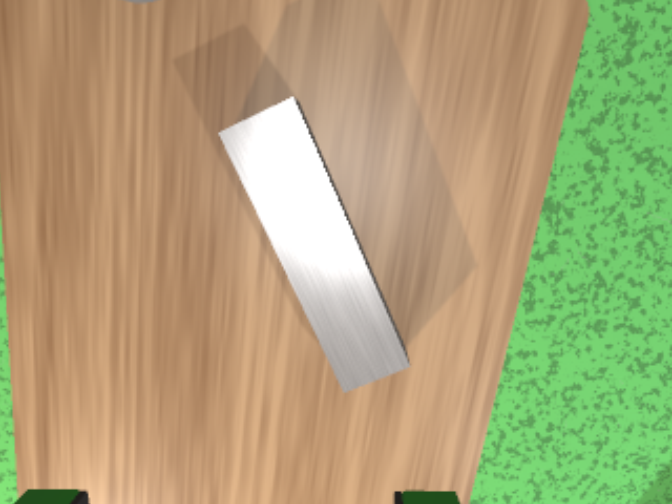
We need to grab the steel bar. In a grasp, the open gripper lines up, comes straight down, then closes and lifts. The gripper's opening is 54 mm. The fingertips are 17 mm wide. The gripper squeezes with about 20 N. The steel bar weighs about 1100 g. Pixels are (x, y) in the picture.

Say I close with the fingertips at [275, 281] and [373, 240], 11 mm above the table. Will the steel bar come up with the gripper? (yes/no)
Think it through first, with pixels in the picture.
Way in: clear.
The fingers overlap it by 17 mm from their tips.
Width at the pads: 36 mm
Once gripped, the pads press on it head-on.
Weight: about 1100 g
Center of mass: [322, 252], 5 mm horizontally from the middle of where it's gripped
The pads can hold that.
Answer: yes
